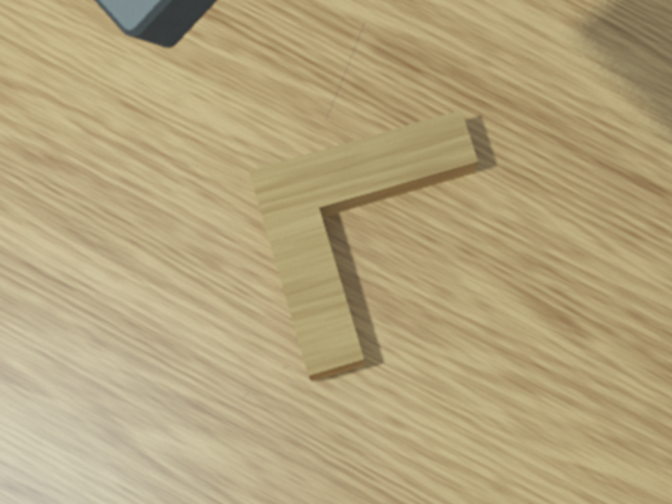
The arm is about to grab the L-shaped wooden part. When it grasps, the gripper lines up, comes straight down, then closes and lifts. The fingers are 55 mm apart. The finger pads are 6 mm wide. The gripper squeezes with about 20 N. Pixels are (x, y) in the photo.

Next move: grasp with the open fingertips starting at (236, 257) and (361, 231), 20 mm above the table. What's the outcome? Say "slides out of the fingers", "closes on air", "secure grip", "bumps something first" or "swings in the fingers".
closes on air
